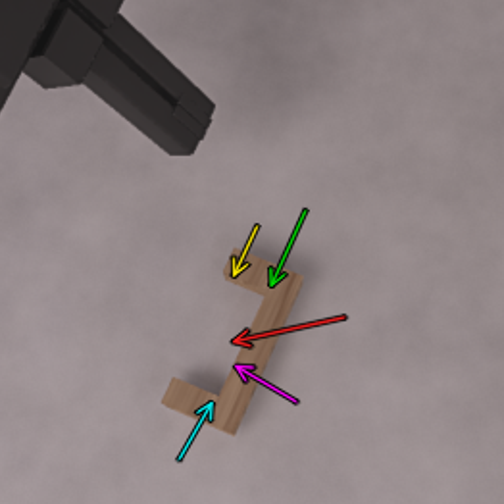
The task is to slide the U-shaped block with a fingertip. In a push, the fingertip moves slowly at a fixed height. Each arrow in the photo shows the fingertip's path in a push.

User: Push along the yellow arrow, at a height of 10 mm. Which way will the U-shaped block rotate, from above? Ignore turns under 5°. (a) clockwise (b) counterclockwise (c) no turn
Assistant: b
